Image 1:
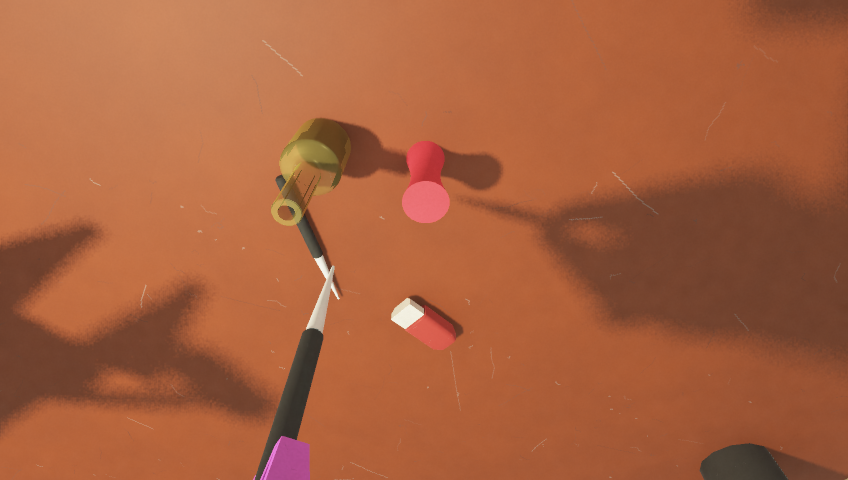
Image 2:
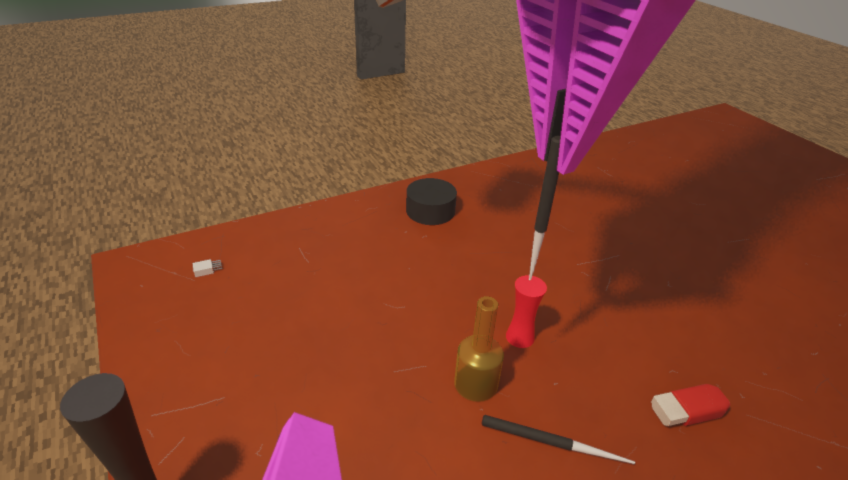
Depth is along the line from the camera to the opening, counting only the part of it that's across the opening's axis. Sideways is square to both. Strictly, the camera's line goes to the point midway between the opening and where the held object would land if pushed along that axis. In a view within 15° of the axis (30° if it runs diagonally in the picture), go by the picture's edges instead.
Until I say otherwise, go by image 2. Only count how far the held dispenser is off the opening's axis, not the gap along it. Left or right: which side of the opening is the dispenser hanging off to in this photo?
right
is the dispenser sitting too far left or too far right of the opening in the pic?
too far right
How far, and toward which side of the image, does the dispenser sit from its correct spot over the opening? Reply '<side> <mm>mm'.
right 22mm
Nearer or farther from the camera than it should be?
farther
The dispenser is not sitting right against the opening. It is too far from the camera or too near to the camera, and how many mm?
Too far from the camera, by 13 mm.
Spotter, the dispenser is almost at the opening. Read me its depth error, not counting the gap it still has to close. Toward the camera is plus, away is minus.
-13 mm
